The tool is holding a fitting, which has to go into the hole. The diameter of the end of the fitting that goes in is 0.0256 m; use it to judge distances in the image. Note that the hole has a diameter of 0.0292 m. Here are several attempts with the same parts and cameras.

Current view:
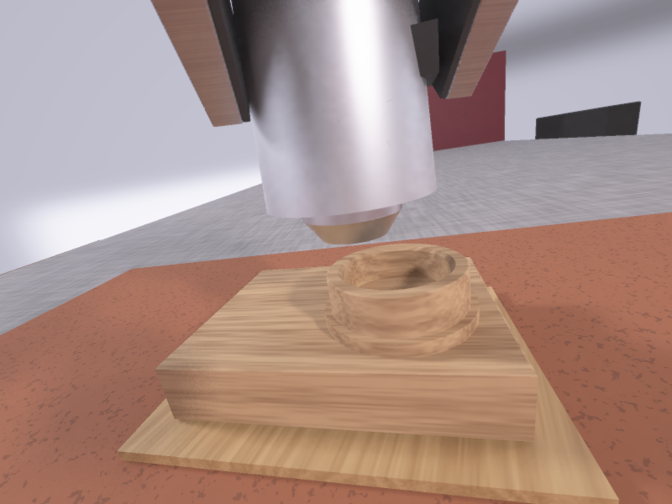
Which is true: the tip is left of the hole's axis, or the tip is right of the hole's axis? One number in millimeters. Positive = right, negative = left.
-9.6

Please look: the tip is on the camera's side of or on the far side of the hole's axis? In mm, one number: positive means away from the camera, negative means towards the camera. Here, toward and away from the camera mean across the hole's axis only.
-1.1
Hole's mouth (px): (394, 264)
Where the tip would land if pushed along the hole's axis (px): (359, 270)
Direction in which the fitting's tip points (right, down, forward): [0.15, 0.94, 0.30]
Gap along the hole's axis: 10.3 mm

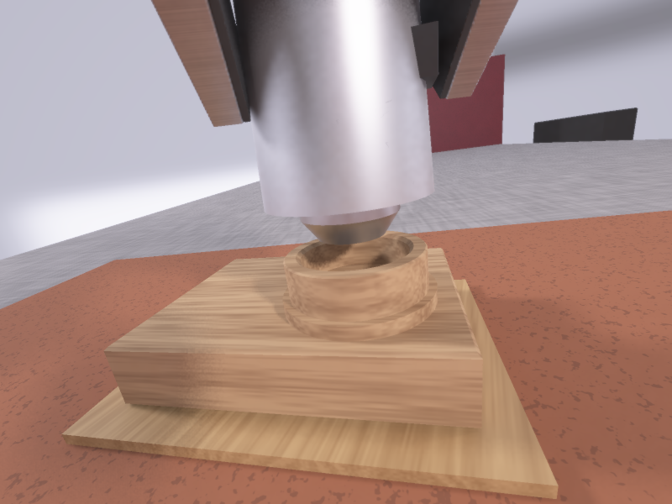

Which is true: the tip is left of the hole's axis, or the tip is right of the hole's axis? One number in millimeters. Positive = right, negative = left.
0.0

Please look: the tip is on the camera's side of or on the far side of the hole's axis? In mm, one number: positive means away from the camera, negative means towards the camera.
0.0
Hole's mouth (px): (353, 249)
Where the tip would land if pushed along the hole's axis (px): (353, 249)
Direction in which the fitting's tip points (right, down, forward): [0.13, 0.94, 0.30]
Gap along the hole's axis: 4.0 mm

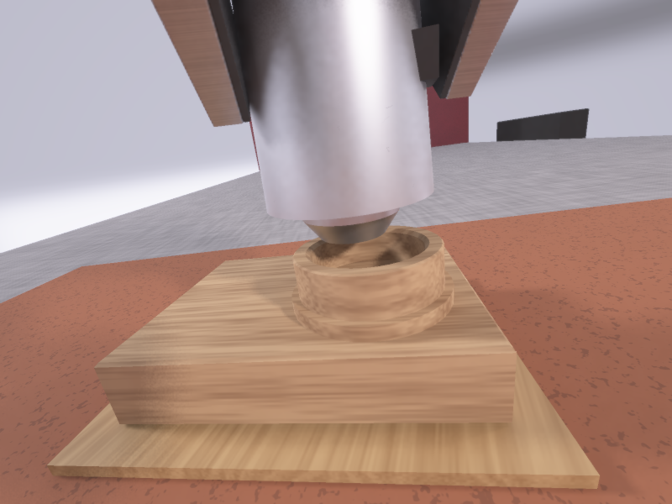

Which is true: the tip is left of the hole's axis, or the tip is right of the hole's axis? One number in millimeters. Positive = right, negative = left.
-3.0

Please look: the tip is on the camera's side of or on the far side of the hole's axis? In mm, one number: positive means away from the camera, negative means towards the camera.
4.7
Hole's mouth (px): (365, 244)
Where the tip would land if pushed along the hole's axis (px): (354, 240)
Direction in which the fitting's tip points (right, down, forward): [0.14, 0.93, 0.35]
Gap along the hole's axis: 2.3 mm

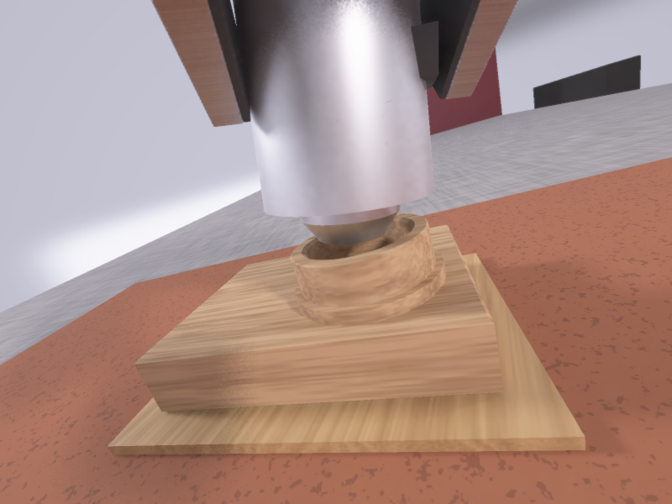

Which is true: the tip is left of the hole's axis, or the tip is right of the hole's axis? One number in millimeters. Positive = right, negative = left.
-1.1

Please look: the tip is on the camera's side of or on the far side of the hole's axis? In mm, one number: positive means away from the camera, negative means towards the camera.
-2.5
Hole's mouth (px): (356, 235)
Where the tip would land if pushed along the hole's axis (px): (353, 239)
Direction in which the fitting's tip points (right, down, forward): [0.13, 0.94, 0.30]
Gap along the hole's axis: 1.4 mm

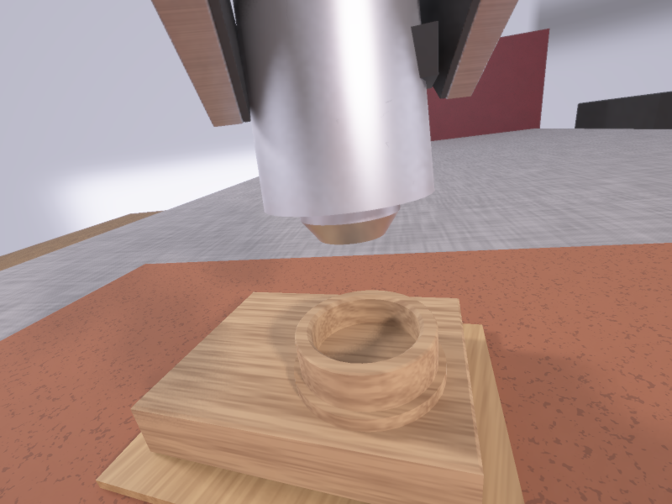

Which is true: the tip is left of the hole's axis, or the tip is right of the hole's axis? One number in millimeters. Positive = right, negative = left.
-0.6

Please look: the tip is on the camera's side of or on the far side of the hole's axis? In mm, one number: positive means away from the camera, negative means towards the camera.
6.5
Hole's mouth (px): (364, 323)
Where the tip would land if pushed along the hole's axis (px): (360, 310)
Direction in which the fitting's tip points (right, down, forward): [0.13, 0.94, 0.30]
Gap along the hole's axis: 23.2 mm

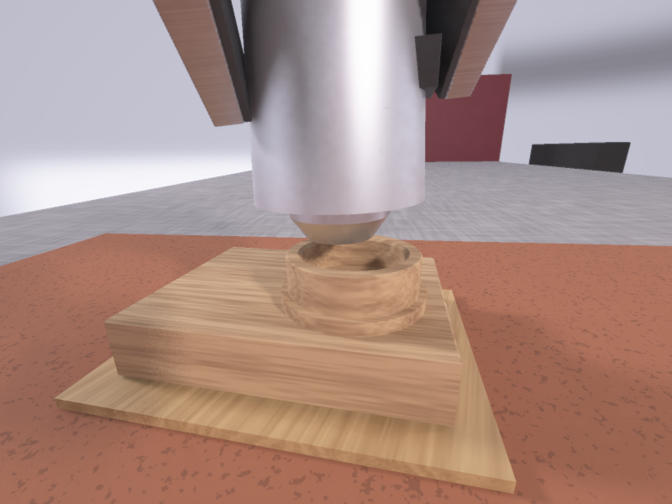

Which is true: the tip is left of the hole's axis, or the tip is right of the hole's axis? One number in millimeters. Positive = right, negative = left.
-3.6

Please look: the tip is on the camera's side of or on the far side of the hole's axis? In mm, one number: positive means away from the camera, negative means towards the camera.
-4.2
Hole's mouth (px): (353, 250)
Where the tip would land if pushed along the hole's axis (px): (340, 255)
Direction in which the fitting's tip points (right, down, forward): [0.03, 0.95, 0.32]
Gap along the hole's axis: 5.7 mm

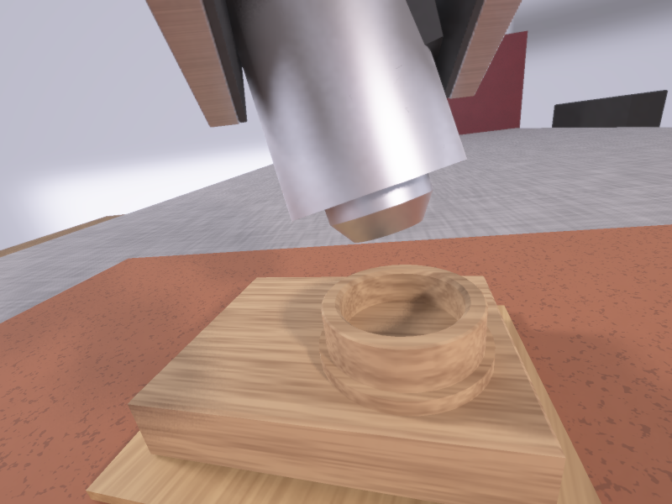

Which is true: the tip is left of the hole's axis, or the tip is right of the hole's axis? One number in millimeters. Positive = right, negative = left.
-2.0

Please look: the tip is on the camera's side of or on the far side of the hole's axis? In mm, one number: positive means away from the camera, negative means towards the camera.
7.0
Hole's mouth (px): (399, 296)
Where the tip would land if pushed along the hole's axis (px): (390, 283)
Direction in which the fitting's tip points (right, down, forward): [0.33, 0.93, 0.14]
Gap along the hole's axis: 14.4 mm

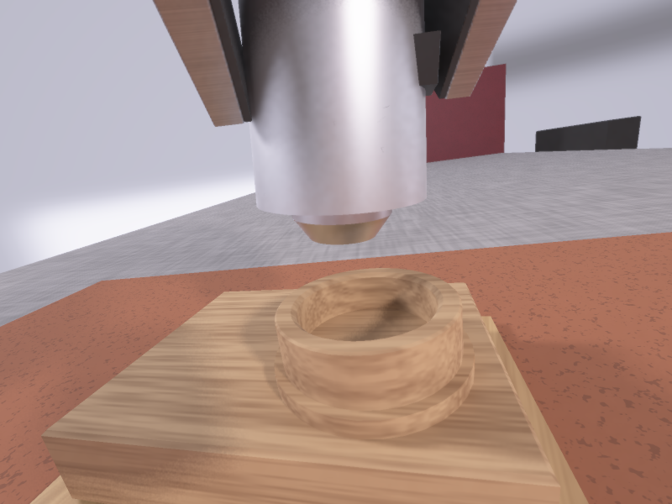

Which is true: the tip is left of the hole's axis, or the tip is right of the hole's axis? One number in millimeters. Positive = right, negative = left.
-3.2

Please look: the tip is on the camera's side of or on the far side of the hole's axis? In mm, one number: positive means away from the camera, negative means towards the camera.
20.5
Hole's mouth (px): (364, 299)
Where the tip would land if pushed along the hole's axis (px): (347, 268)
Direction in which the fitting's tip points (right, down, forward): [0.06, 0.95, 0.32]
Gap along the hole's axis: 9.5 mm
